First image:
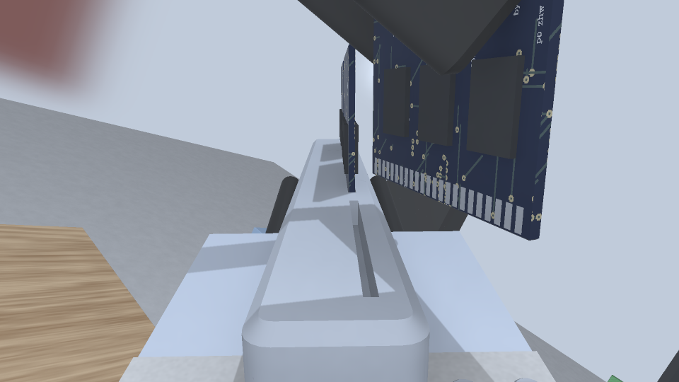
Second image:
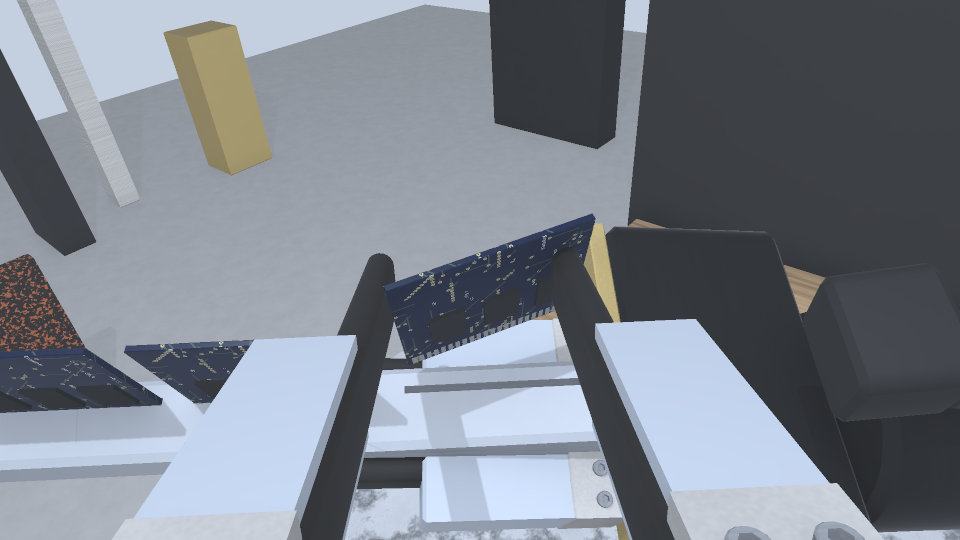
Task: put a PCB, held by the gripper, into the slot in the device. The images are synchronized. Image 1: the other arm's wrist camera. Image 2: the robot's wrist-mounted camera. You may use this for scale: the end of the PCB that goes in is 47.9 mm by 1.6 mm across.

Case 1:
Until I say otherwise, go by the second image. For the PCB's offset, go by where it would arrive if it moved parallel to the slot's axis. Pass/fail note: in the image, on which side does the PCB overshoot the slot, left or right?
Left

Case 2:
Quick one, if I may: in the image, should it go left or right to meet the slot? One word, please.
right

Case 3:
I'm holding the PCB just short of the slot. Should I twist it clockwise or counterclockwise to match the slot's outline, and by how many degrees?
Clockwise, 19 degrees.

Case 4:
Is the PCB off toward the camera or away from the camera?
away from the camera

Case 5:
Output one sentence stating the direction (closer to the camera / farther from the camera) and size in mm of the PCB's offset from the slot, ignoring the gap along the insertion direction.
The PCB is 12.8 mm farther from the camera.

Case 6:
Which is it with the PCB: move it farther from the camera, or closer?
Move it closer to the camera, 12.8 mm.

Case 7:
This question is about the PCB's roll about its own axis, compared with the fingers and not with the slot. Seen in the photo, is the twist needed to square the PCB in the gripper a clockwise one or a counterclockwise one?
It's a clockwise twist.
